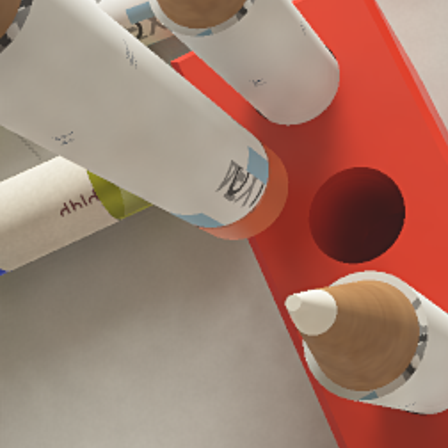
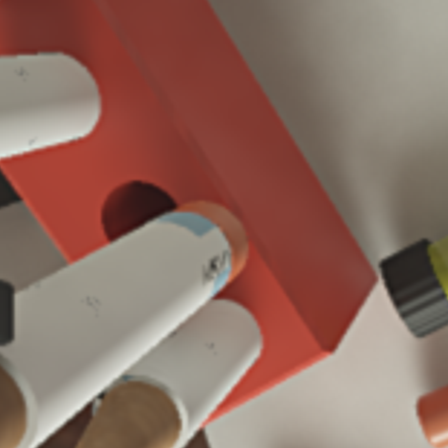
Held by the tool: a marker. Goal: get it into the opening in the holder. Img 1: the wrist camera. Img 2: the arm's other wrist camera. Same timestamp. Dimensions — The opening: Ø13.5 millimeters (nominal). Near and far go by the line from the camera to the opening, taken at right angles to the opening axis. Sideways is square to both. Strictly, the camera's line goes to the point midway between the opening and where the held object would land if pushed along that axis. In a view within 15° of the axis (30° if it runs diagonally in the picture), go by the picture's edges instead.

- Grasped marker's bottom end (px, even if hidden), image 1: (241, 191)
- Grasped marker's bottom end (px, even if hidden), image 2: (207, 242)
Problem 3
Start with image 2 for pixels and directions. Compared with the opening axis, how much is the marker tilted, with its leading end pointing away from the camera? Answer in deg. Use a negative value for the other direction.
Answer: 0
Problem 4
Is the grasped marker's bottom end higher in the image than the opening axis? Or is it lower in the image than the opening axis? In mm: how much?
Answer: Lower, 7.5 mm
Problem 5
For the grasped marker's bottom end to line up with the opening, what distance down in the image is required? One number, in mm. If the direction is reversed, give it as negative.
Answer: -7.5
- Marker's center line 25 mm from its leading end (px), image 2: (153, 278)
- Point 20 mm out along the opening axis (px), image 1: (323, 186)
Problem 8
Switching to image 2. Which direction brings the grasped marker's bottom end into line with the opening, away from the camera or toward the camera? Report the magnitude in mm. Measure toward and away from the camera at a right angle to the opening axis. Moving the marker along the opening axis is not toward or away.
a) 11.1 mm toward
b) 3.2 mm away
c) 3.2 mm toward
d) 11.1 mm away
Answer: d
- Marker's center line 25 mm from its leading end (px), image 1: (176, 148)
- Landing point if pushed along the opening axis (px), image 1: (262, 205)
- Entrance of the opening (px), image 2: (142, 222)
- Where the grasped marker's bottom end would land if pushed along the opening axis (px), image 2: (225, 230)
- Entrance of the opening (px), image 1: (357, 214)
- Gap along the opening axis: 9.9 mm
